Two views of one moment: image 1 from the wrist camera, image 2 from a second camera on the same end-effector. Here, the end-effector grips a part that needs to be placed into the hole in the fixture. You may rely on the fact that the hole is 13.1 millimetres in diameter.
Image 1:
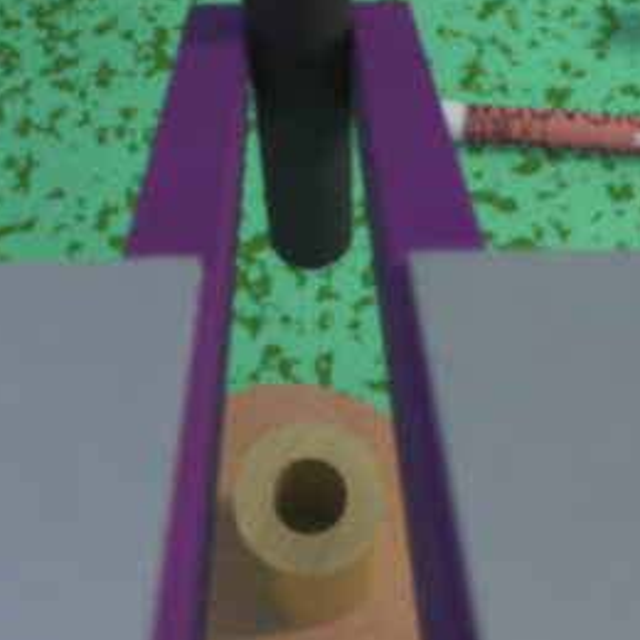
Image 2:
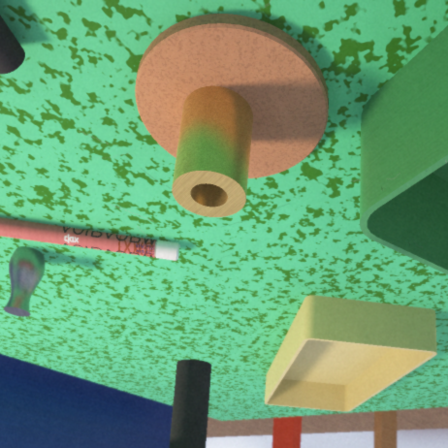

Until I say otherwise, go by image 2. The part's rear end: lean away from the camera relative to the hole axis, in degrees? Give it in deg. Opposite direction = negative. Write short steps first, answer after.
If it were straight, the part would be seen about 74° from end-on
It's seen about 75° from end-on
Its rear end leans 75 - 74 = 1° away from the camera, so its tip points towards the camera
Answer: +1

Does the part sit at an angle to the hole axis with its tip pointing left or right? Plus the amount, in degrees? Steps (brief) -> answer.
Tip at (194, 364)
20 mm back along its center line: (189, 419)
If it were straight, that would be at (188, 419)
The difference has a component of 1.7 px right
At about 2.93 px/mm, that's 1.7 / 2.93 = 0.6 mm
Its rear end leans asin(0.6 / 20) = 2° that way, so its tip points left
Answer: Left, 2°

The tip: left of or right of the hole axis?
Right

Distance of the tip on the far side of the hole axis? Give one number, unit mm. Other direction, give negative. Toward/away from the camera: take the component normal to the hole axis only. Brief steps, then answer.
Image 2: tip at (194, 364), hole at (209, 195)
Image 1: tip at (310, 232), hole at (309, 495)
Let g be the gap along the axis, d the offset away from image 2's camera, and s the offset to the right in image 2
s ≈ 1.4 mm
In image 2 it looks 56.8 mm out along the axis: 0.82 g + 0.58 d = 56.8
In image 1 it looks 35.4 mm out along the axis: 0.31 g + 0.94 d + 0.12 s = 35.4
Solving: g = 55.8 mm, d = 19.1 mm
Answer: +19.1

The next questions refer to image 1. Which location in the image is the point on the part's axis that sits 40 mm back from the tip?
(299, 55)

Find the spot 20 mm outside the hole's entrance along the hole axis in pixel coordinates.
(308, 453)

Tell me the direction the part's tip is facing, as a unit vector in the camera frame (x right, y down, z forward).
[0.04, 0.65, 0.76]

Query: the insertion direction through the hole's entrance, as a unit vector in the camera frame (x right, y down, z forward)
[0.01, 0.63, 0.78]

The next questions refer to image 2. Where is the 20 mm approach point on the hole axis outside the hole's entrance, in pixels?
(203, 246)

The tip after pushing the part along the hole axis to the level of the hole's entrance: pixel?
(209, 225)

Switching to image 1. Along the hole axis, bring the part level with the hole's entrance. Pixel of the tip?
(312, 389)

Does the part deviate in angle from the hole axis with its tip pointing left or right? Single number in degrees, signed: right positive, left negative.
+1

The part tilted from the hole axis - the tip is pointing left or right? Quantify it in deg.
Right, 1°
